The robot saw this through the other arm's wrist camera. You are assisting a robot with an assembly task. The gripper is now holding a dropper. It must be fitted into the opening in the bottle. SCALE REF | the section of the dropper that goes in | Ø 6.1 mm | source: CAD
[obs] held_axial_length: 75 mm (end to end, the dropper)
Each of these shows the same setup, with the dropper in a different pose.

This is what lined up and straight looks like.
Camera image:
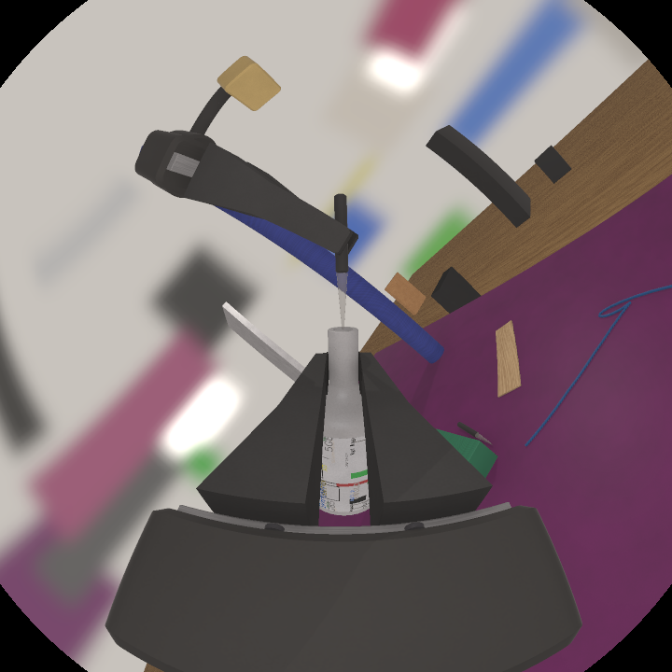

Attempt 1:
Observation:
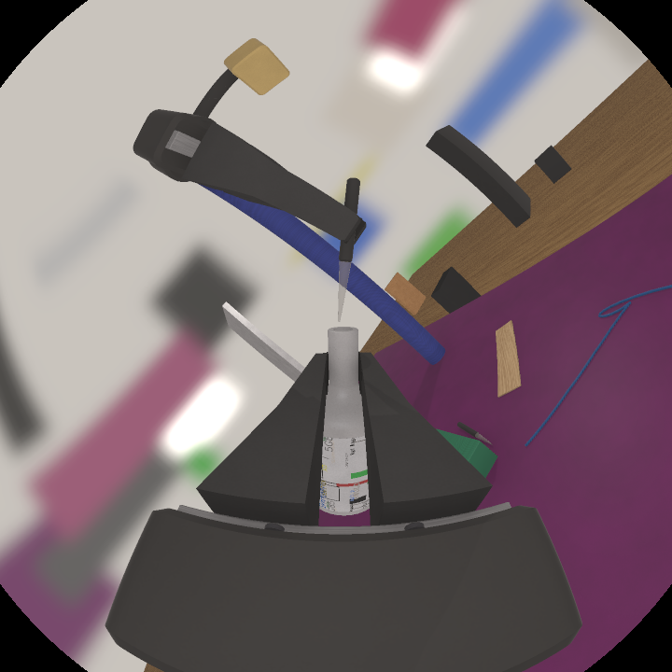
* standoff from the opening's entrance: 5.7 mm

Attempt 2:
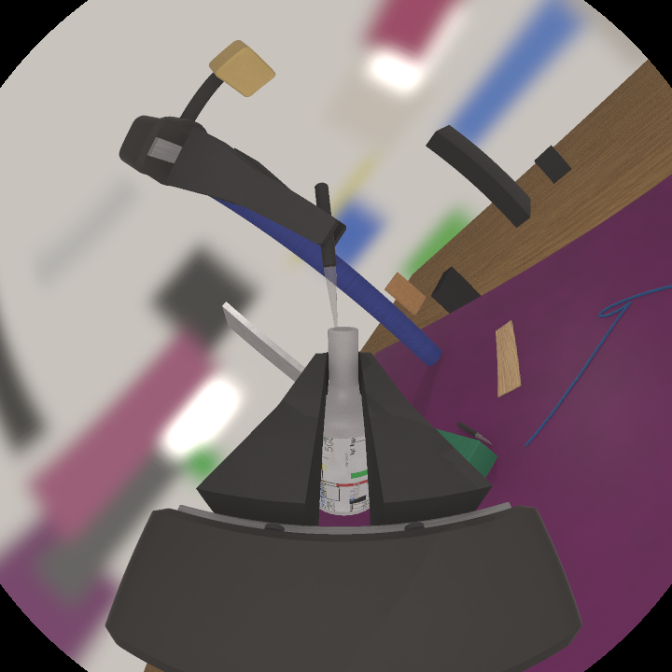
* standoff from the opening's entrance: 2.7 mm

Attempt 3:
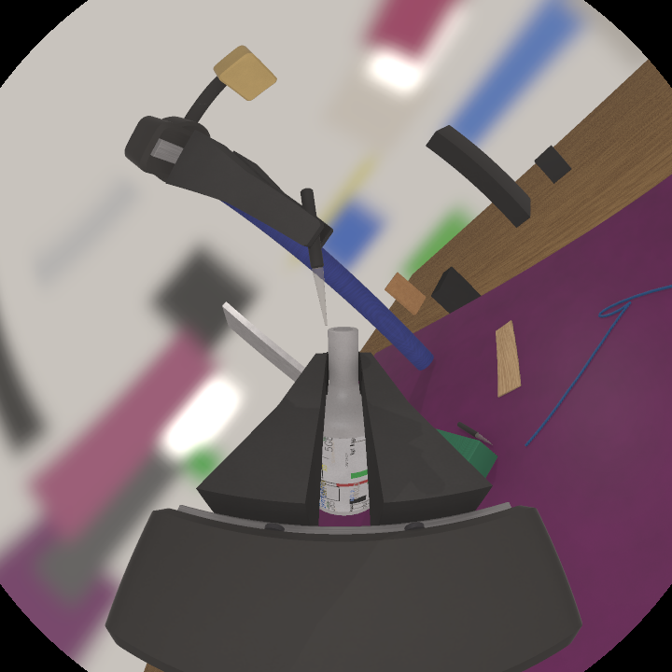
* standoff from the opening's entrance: 3.0 mm

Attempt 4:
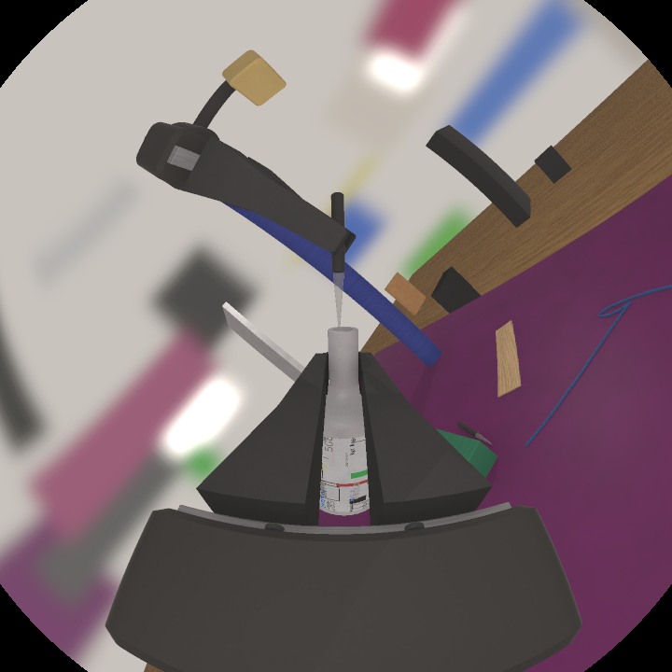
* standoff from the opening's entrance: 0.5 mm

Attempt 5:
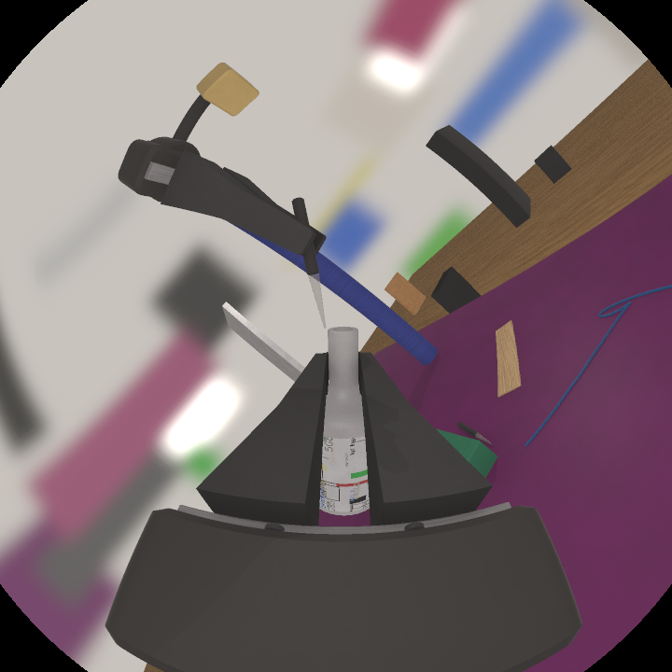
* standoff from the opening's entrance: 0.3 mm

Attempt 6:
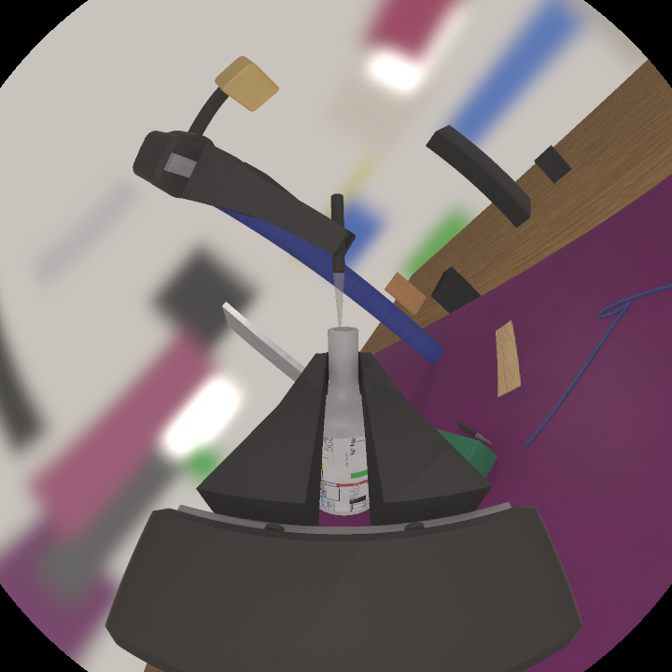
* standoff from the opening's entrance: 0.2 mm
